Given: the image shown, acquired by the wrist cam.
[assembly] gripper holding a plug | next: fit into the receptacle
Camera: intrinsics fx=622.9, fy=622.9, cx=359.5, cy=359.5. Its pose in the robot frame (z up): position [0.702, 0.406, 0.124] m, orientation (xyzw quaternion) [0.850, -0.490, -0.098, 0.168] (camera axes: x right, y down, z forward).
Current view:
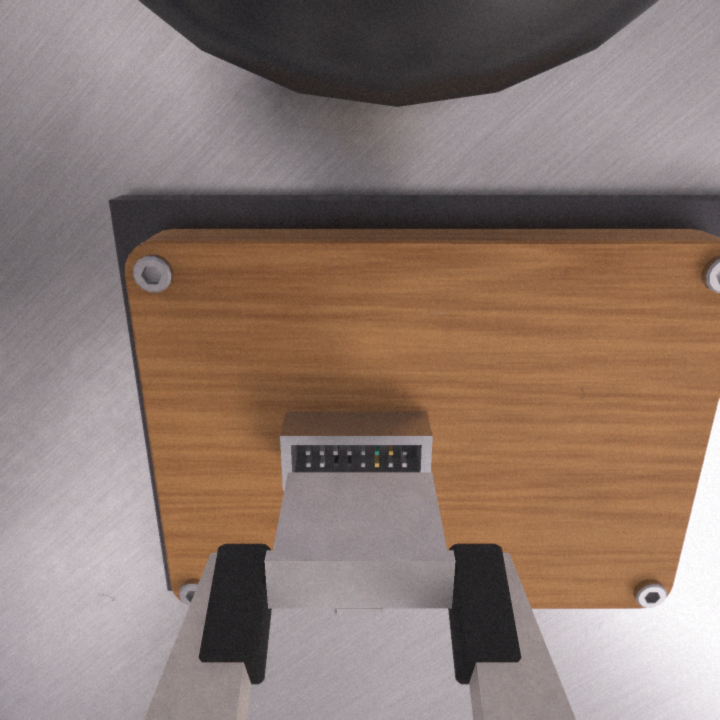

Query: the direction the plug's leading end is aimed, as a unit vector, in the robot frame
[0.01, 0.01, -1.00]
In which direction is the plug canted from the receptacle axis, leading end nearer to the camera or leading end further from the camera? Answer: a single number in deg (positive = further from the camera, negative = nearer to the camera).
0
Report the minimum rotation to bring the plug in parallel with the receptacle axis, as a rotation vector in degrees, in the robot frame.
[0, 0, 0]
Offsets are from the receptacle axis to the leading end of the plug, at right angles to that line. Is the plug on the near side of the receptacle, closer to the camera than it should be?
Yes
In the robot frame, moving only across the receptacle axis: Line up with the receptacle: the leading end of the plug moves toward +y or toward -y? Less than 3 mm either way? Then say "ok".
ok
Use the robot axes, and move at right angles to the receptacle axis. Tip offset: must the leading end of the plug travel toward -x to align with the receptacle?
yes
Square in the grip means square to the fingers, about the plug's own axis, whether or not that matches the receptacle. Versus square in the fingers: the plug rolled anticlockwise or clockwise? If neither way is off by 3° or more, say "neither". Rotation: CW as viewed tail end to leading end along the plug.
neither
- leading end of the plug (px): (360, 491)
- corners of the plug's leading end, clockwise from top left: (288, 471), (431, 471), (429, 510), (290, 510)
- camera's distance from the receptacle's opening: 11.3 cm
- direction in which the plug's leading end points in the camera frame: [0.00, -0.39, 0.92]
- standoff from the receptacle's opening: 10.9 mm
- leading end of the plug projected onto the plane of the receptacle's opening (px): (360, 455)
